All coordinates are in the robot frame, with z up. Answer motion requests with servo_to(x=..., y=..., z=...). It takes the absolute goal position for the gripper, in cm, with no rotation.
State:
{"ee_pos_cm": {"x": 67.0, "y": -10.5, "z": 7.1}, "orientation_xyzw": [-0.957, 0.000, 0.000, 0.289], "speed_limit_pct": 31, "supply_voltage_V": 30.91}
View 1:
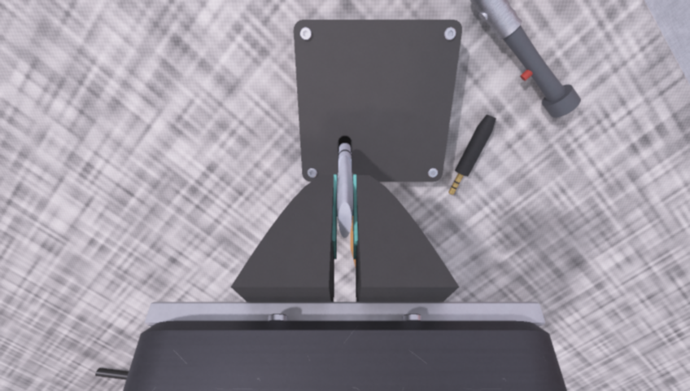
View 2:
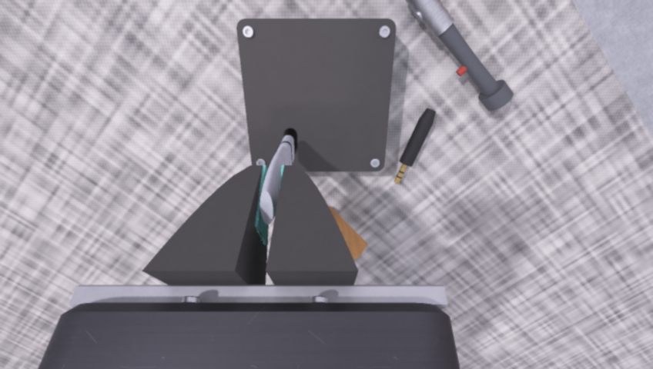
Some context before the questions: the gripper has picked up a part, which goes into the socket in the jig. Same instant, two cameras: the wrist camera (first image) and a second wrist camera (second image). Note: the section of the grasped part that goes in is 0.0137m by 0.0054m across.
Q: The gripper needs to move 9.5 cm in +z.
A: servo_to(x=67.0, y=-10.5, z=16.6)
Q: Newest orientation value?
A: [-0.957, 0.000, 0.000, 0.289]
